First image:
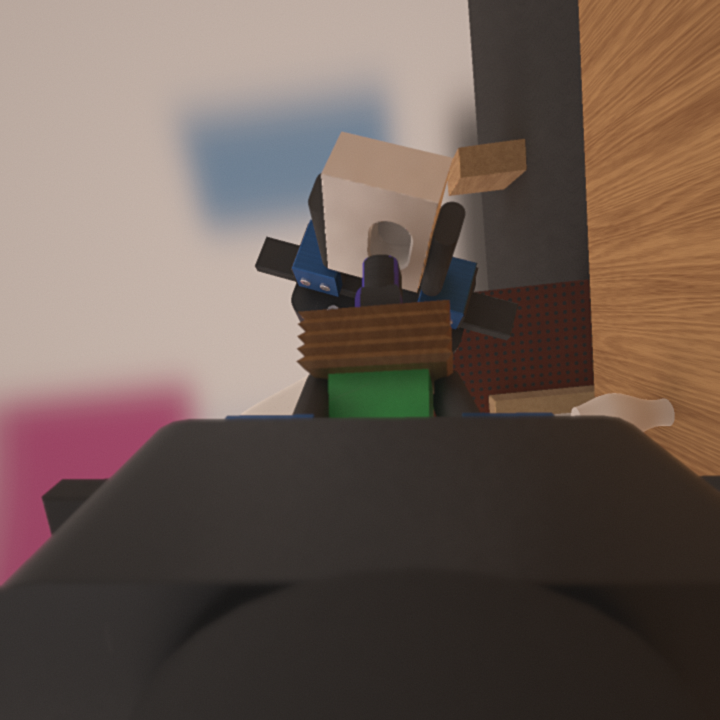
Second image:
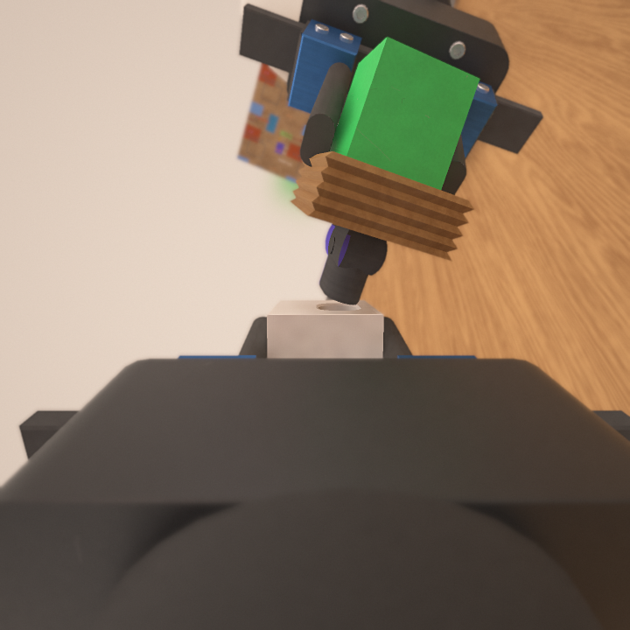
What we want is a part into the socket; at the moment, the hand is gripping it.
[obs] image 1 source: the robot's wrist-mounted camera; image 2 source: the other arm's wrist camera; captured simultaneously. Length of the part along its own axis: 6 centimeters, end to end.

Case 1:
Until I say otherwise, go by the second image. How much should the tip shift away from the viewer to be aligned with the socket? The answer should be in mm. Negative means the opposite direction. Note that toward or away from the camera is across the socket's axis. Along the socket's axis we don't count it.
4.9
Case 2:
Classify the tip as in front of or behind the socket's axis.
In front
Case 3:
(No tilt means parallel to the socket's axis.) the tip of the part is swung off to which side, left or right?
left
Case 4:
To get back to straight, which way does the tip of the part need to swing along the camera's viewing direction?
Toward the camera
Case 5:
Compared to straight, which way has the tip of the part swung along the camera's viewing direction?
Away from the camera
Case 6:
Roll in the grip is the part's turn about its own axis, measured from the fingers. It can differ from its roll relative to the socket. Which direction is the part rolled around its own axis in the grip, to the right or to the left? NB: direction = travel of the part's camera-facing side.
Right
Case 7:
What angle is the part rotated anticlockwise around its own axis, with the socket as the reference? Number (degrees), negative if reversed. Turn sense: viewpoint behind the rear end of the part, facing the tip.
10.9
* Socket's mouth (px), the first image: [389, 247]
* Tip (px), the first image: [382, 268]
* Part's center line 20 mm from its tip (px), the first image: [383, 332]
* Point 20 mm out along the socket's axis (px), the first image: [369, 303]
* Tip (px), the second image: [337, 294]
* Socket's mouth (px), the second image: [337, 306]
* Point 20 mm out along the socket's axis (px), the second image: [338, 240]
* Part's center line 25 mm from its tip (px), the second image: [366, 209]
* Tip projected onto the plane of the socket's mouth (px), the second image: [337, 308]
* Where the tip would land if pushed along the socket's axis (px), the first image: [386, 257]
